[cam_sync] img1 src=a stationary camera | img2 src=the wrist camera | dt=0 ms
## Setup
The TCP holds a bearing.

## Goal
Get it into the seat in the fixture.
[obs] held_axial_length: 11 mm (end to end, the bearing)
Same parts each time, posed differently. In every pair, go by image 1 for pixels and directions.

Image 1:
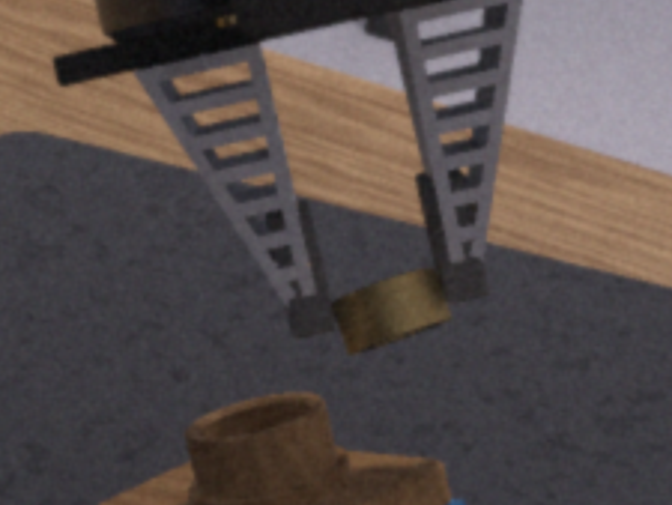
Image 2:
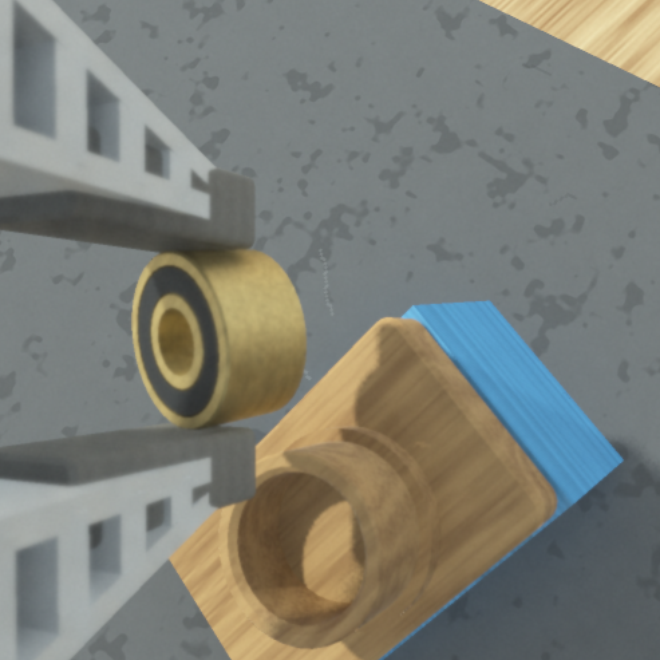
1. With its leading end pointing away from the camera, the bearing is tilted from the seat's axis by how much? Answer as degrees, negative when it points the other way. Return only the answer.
-16
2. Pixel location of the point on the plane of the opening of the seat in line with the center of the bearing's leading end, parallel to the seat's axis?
[410, 381]

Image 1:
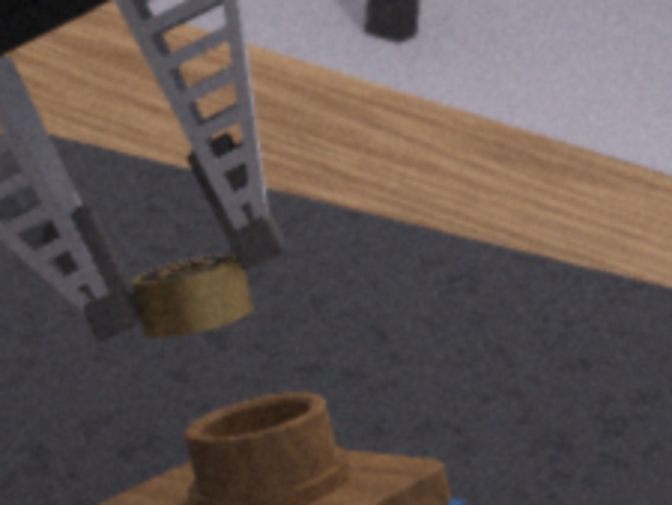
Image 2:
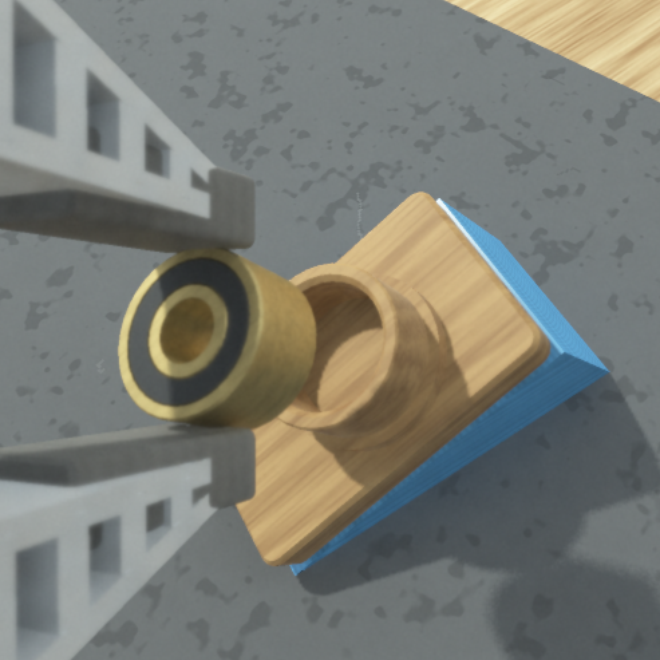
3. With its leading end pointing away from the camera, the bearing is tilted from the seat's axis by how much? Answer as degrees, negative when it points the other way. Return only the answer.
0
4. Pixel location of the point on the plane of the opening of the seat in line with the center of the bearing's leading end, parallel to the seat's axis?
[224, 428]

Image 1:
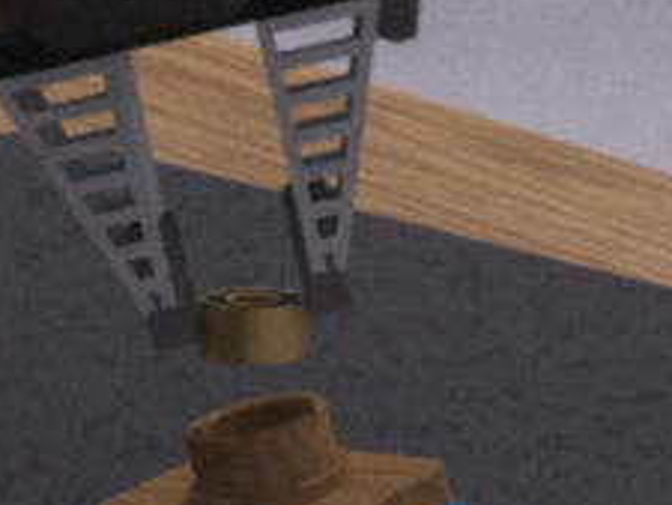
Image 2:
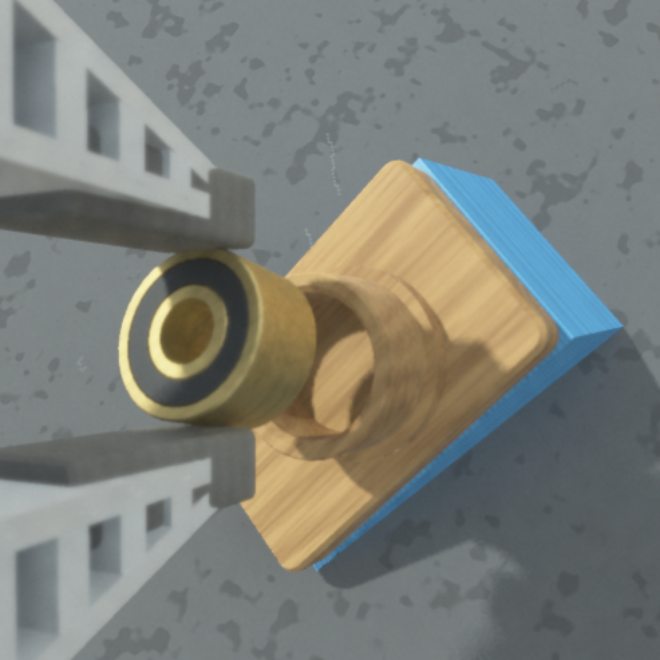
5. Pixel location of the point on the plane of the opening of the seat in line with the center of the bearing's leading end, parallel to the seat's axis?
[267, 412]

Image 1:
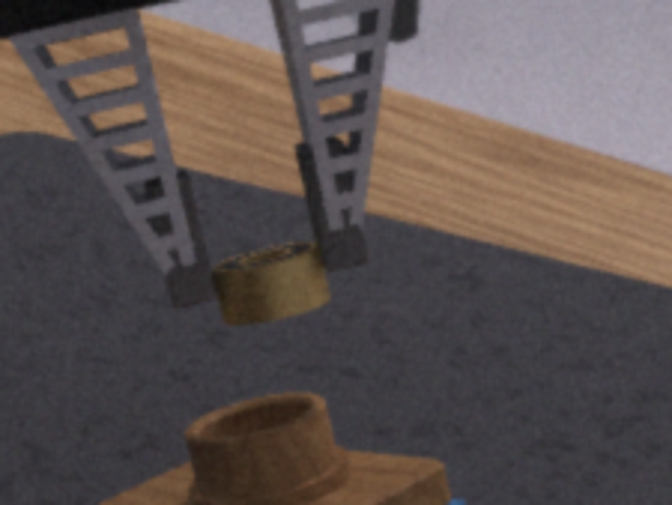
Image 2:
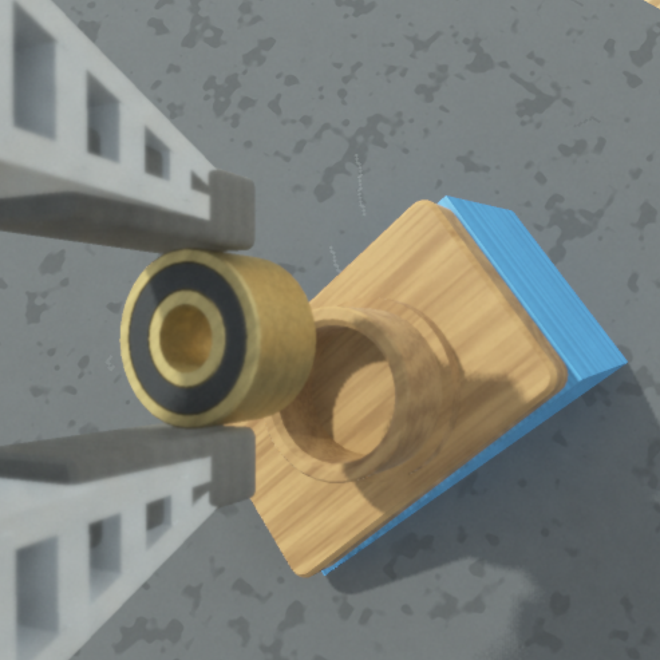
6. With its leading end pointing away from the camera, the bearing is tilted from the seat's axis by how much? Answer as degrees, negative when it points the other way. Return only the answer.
0
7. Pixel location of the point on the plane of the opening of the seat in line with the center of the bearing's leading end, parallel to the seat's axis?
[299, 405]

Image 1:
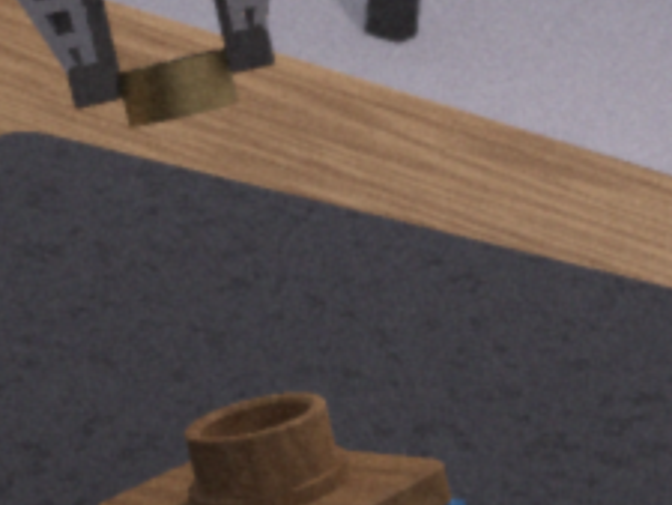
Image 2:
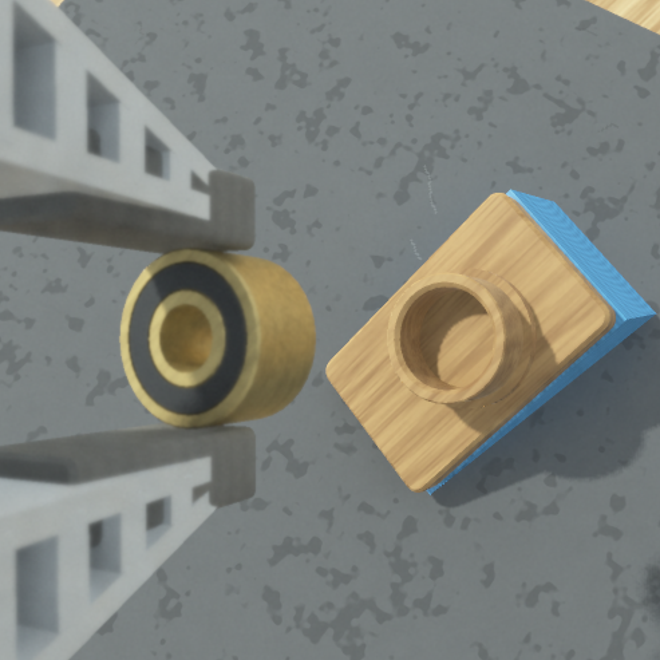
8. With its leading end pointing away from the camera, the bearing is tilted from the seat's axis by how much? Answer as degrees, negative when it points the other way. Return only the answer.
0
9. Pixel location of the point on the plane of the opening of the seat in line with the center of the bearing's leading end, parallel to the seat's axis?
[254, 416]

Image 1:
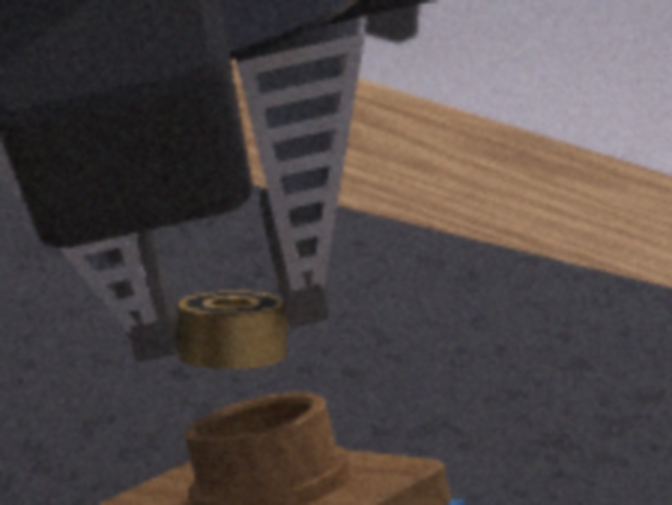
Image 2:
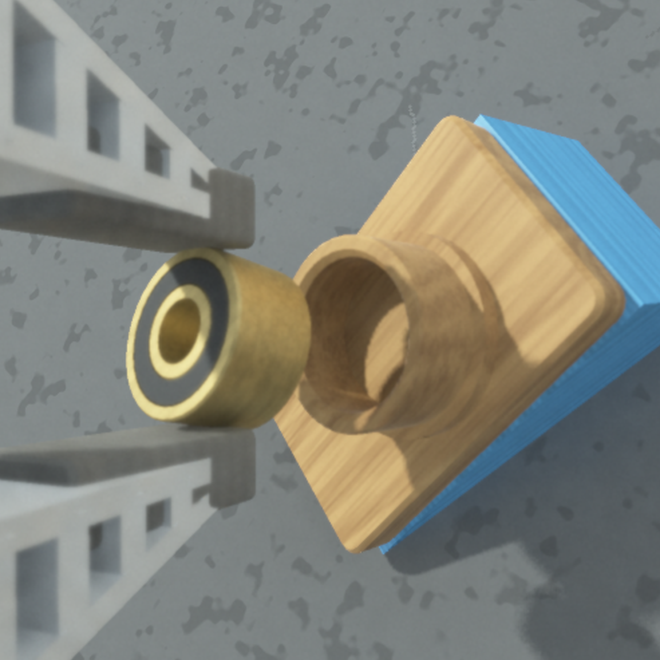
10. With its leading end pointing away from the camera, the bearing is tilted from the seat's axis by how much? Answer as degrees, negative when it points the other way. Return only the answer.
3
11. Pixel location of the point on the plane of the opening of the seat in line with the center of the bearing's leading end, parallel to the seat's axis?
[245, 411]
